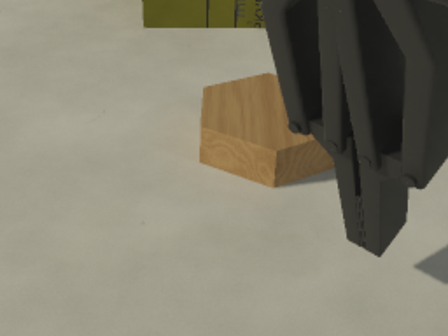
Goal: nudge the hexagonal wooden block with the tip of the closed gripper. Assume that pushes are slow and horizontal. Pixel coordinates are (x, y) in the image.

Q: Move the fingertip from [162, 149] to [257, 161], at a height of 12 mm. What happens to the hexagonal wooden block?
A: It slides, and turns counterclockwise by about 25° (seen from above).

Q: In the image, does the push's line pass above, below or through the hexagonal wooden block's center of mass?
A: Below it

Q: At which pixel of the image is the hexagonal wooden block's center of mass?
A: [270, 125]

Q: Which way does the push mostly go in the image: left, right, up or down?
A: right
